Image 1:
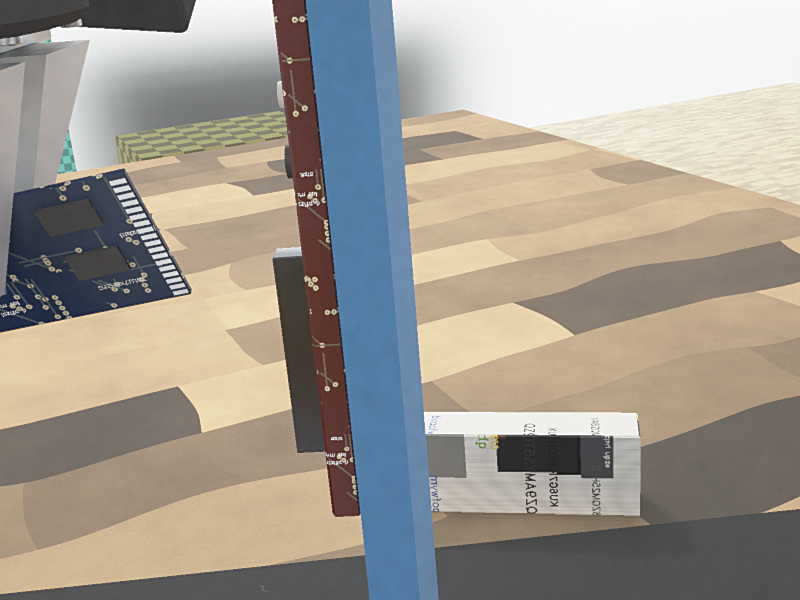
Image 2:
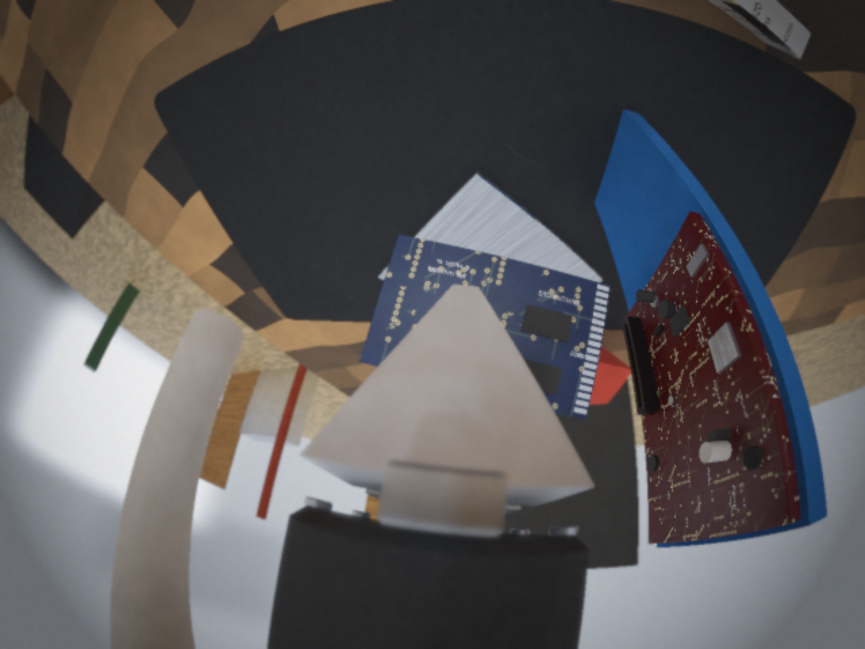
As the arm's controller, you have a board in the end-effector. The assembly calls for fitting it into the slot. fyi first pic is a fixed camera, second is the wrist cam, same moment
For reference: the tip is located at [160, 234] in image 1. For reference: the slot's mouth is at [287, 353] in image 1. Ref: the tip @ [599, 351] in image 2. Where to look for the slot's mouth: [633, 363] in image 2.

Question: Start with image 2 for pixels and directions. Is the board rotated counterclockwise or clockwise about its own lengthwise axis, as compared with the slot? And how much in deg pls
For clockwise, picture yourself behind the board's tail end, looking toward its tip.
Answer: Clockwise, 24°
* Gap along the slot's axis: 31.8 mm
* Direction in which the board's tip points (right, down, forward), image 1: [0.97, -0.19, -0.15]
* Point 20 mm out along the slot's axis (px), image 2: [589, 359]
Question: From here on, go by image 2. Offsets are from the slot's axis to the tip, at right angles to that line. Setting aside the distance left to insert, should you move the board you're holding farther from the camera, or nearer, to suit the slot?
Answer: Farther
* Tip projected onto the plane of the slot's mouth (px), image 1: [300, 225]
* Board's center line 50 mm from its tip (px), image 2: [420, 306]
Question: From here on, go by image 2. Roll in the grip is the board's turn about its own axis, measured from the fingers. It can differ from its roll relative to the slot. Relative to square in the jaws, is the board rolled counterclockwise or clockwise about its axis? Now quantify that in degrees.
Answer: Clockwise, 24°
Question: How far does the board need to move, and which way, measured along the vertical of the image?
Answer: 2.9 mm toward the bottom
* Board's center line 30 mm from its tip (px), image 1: [37, 260]
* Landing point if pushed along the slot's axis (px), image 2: [689, 358]
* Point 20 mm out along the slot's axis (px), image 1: [188, 358]
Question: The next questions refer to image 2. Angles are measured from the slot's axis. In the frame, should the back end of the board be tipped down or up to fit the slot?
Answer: down
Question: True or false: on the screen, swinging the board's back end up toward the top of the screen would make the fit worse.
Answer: True
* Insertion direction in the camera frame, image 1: [1.00, -0.06, -0.07]
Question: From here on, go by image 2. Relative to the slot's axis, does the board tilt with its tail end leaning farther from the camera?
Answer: Yes
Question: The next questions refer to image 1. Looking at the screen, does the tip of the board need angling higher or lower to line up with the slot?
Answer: Lower
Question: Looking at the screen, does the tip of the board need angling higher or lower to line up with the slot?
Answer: Lower
